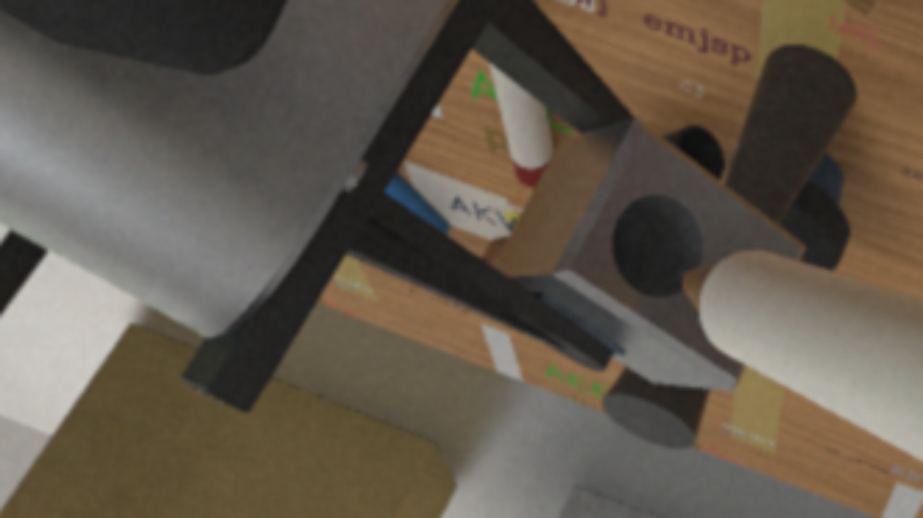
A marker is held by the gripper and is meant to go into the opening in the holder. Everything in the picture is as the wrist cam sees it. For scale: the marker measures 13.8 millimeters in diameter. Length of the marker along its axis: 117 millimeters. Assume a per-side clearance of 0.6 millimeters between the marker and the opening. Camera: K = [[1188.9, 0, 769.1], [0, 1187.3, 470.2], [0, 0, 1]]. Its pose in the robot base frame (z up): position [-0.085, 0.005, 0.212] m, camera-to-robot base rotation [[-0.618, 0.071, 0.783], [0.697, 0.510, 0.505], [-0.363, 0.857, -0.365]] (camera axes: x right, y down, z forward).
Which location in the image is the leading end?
(680, 275)

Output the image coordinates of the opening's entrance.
(658, 246)

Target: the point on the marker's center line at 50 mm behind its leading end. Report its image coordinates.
(820, 334)

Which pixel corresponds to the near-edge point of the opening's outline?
(612, 250)

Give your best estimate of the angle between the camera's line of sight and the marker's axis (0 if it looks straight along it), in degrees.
19°

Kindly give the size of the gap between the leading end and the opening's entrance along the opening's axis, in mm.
1 mm

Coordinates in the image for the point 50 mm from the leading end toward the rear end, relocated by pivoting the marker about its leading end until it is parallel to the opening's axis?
(887, 264)

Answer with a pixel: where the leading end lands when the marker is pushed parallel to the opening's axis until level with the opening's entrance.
(676, 276)

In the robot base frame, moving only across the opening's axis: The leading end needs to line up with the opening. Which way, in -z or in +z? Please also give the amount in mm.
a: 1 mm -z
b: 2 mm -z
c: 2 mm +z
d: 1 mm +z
b

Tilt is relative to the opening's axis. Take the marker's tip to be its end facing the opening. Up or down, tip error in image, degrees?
Up 8°

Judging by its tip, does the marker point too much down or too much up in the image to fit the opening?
up

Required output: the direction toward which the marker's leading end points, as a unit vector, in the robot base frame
[0.91, 0.04, -0.42]

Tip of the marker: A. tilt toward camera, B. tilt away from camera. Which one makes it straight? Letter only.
A

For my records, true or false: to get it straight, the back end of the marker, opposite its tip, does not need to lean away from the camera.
False

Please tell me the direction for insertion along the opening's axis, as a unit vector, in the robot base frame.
[0.98, 0.00, -0.21]

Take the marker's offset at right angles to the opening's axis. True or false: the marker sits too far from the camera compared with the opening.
True

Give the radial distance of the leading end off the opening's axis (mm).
5 mm
